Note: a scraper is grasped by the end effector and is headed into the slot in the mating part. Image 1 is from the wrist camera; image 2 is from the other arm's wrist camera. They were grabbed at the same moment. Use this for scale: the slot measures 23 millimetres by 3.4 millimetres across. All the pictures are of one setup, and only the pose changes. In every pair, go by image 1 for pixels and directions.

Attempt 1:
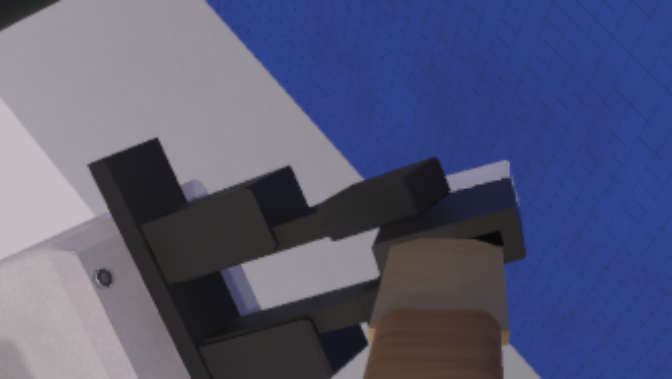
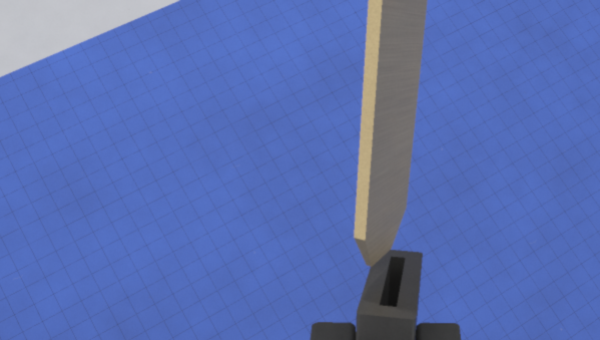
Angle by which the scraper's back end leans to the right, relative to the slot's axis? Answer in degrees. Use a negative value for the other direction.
1
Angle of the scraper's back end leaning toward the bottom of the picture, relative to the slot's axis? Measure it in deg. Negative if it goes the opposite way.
2
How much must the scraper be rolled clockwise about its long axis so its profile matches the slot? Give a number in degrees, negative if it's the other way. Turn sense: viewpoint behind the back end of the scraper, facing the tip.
-16
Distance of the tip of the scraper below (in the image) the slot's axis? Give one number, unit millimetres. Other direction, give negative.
-3.5
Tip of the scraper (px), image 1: [447, 241]
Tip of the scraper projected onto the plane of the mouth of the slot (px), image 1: [448, 235]

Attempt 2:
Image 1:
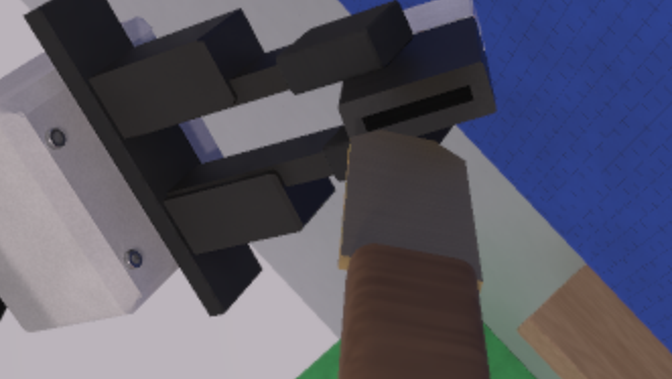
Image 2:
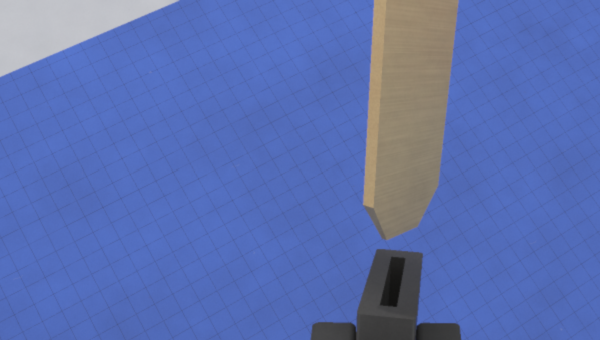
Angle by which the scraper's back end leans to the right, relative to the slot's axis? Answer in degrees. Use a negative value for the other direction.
1
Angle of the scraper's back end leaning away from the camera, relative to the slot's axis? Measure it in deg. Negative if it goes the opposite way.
1
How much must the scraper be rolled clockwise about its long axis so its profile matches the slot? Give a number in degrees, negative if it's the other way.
-31
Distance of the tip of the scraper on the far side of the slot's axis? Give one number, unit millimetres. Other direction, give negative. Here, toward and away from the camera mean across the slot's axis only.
1.6
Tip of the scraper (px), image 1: [407, 138]
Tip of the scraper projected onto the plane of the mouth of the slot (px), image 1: [407, 116]

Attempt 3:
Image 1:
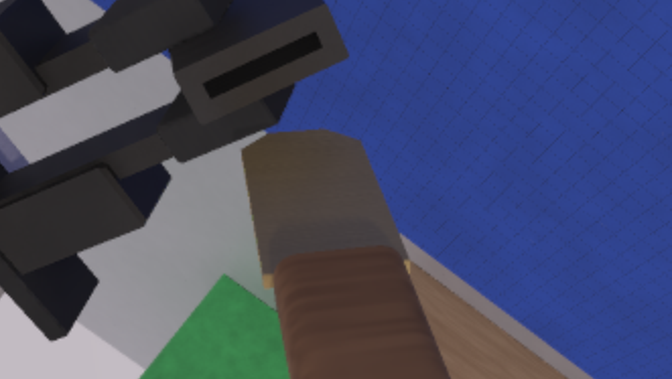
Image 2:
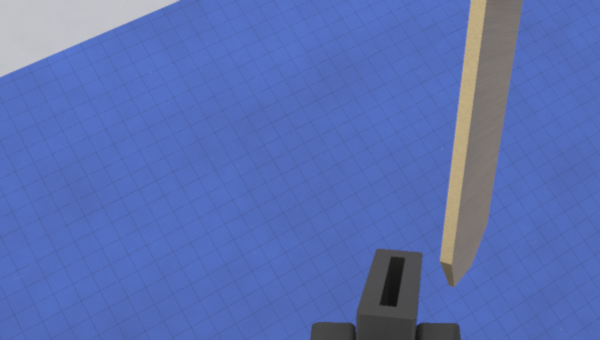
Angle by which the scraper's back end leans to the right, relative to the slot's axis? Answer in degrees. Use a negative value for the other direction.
-3
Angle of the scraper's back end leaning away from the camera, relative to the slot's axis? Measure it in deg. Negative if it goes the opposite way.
1
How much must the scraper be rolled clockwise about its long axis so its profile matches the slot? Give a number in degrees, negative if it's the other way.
-21
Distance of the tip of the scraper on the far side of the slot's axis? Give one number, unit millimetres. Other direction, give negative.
14.0
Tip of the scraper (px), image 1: [297, 133]
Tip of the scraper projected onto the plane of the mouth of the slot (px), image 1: [295, 129]
